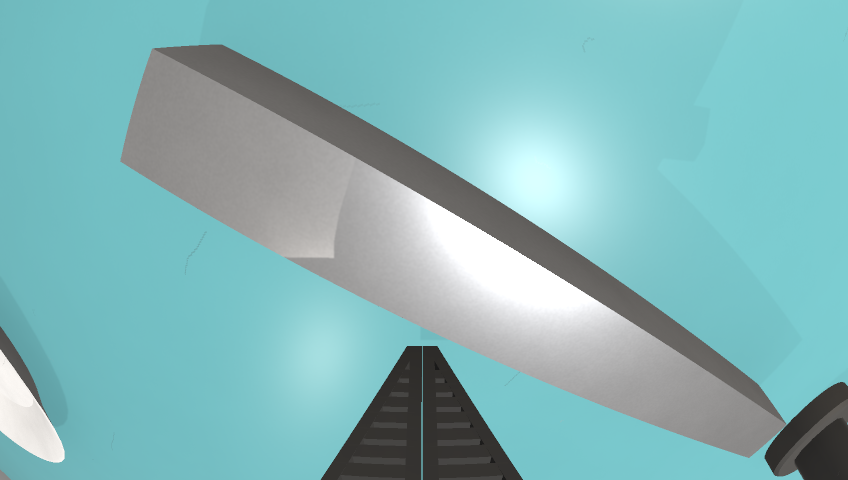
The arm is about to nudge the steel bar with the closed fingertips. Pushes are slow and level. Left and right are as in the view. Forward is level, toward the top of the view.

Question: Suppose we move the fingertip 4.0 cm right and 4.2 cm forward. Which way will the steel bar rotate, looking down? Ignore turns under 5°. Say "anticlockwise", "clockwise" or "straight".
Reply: clockwise

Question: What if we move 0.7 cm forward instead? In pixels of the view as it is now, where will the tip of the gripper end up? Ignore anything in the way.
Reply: [423, 347]
